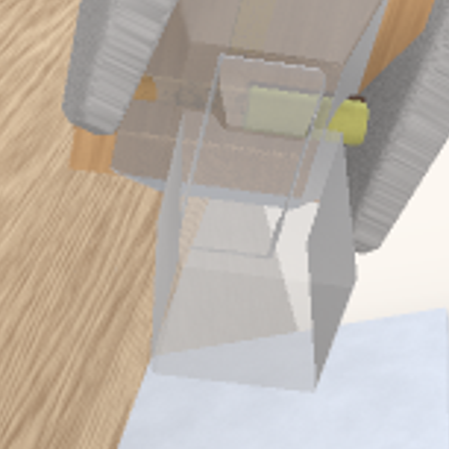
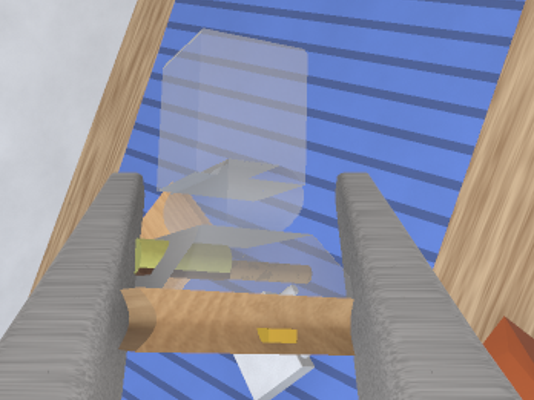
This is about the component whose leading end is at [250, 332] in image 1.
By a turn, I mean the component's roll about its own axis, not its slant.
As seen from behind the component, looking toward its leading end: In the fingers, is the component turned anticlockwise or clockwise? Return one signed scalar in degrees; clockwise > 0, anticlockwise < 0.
+24
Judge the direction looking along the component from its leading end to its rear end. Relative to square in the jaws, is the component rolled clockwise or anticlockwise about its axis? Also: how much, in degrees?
24 degrees anticlockwise
